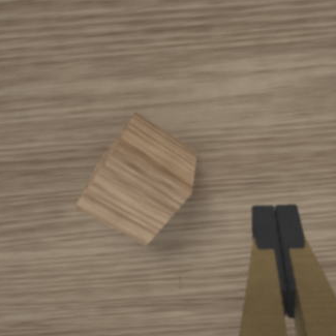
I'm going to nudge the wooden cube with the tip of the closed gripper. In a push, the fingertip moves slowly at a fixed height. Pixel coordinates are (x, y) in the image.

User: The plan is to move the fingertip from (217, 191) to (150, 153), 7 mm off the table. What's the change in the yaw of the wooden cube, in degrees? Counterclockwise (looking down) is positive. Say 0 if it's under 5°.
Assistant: 40
